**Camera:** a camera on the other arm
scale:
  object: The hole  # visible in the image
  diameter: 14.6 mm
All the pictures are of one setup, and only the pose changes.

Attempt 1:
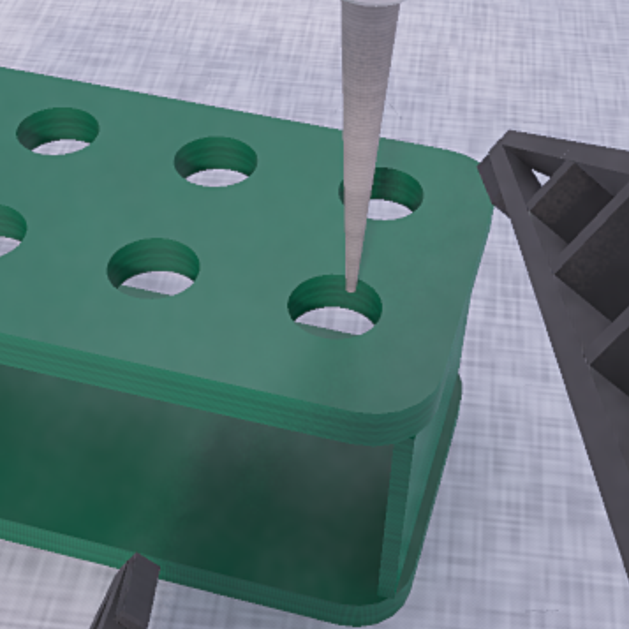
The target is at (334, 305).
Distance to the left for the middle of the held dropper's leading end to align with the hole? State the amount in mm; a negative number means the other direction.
2.3

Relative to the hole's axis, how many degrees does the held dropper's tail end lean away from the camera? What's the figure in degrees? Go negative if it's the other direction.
-1.2

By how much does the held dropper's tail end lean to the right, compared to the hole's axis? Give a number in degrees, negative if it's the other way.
0.5

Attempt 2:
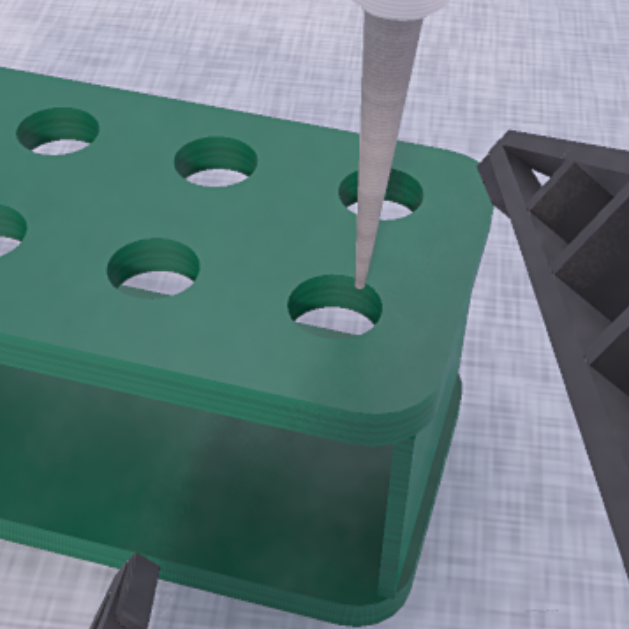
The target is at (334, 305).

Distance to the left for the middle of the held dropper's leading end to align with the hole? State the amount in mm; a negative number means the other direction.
3.6

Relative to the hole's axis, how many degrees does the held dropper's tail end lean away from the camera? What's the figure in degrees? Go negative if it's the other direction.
-5.0

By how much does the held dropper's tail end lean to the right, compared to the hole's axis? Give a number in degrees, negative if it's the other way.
2.3

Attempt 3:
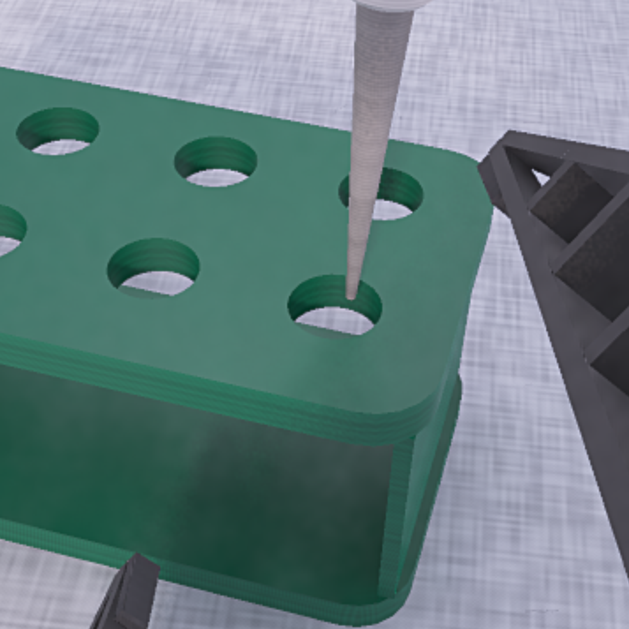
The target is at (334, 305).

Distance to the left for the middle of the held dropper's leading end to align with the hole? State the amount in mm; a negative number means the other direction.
2.4

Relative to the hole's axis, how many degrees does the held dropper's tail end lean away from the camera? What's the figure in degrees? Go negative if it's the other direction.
0.7

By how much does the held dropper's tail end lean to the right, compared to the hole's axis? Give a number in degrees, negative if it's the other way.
2.7

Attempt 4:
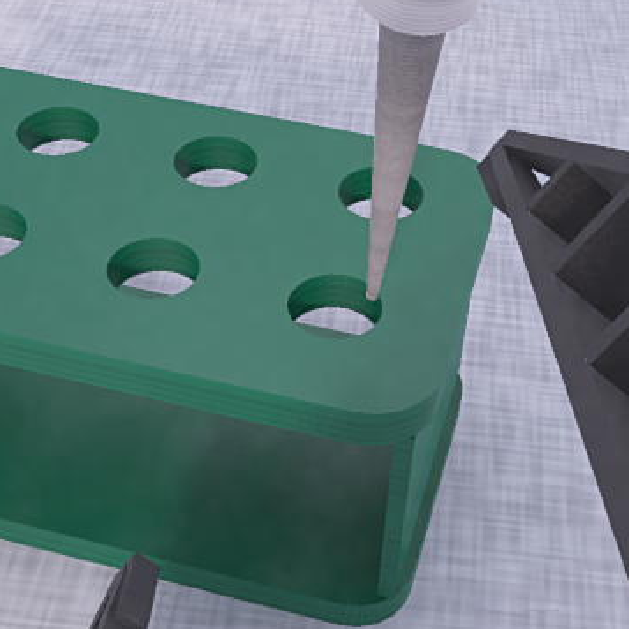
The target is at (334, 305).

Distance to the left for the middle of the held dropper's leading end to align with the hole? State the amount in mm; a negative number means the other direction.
5.4

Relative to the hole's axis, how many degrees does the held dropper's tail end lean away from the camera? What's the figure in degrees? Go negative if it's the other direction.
-10.0

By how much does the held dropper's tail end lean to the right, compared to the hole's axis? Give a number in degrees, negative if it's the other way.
2.4

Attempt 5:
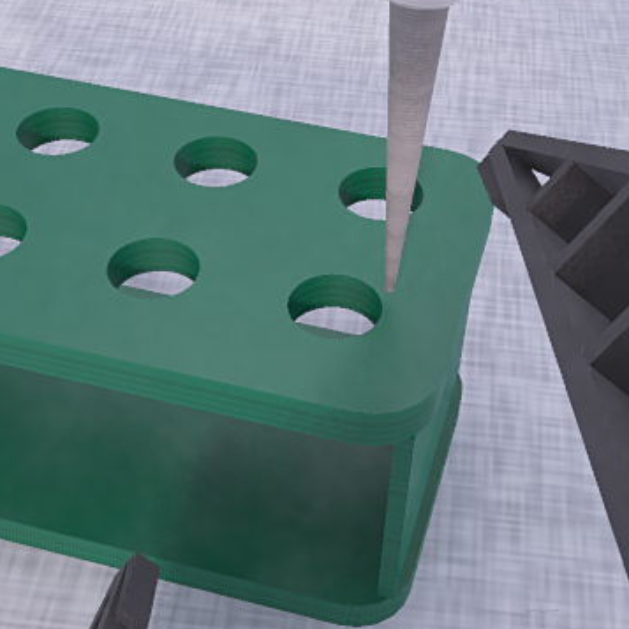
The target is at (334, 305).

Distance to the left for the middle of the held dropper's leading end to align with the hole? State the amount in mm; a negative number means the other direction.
8.2

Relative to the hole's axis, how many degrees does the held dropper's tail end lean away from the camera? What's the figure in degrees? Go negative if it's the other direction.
-2.3

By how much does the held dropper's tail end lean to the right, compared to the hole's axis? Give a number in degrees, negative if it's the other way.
0.5

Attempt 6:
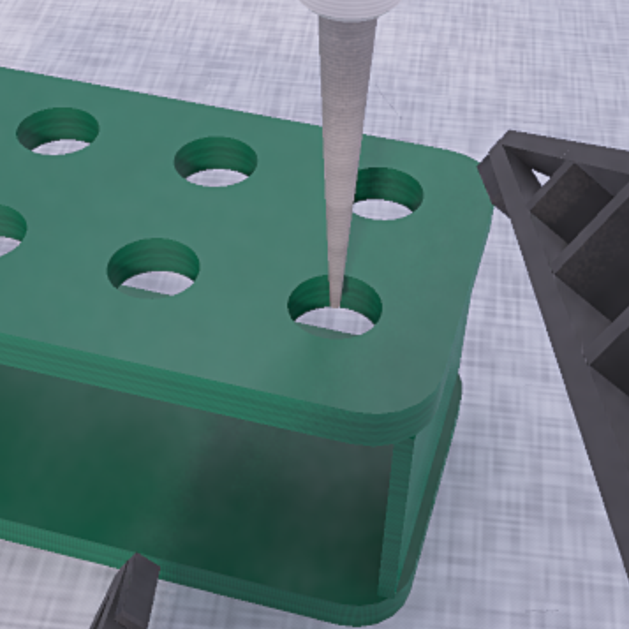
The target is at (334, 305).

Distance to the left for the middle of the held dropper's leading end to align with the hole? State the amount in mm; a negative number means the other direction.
0.0

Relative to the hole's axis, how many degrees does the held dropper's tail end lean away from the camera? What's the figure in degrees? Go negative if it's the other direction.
0.0

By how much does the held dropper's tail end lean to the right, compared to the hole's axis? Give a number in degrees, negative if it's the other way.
0.0

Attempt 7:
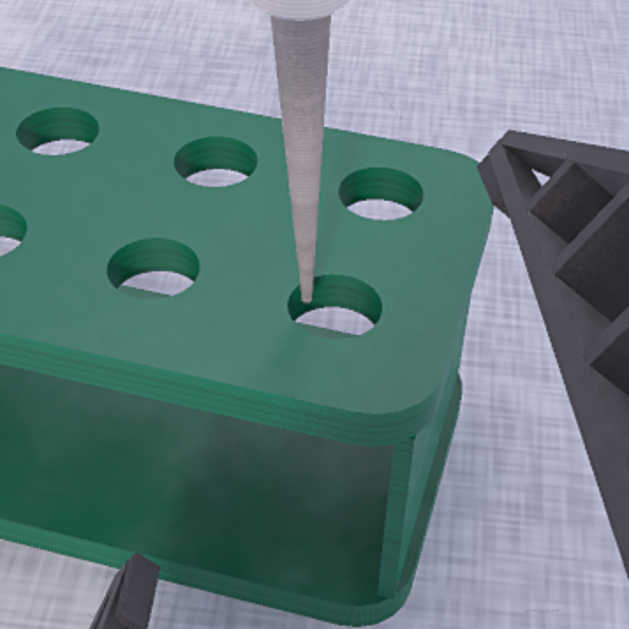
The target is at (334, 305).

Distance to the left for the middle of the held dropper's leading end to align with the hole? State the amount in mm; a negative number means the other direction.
-4.3

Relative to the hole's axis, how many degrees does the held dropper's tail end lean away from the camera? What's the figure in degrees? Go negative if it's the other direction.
-2.5

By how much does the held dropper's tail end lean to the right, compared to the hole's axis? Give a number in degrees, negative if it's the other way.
-1.6

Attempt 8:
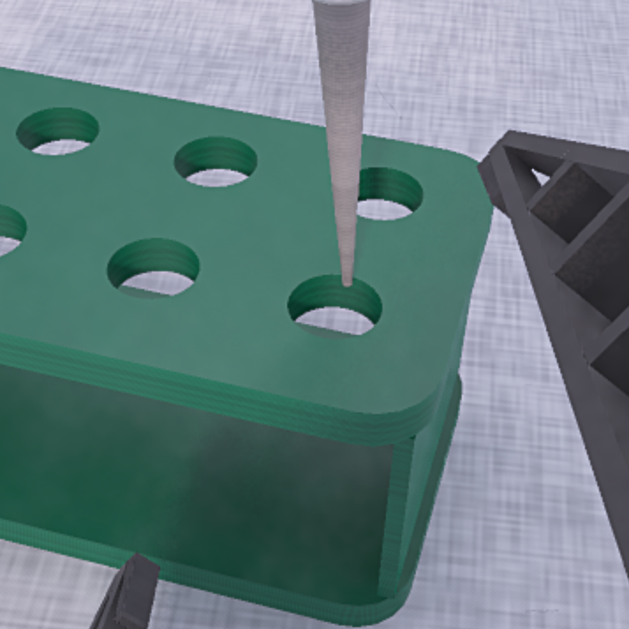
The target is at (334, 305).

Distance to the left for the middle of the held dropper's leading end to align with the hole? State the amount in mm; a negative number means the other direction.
1.7

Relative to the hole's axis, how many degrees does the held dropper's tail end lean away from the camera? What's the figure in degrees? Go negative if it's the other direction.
-1.6

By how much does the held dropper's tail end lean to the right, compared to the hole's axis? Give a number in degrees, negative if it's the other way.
-3.1
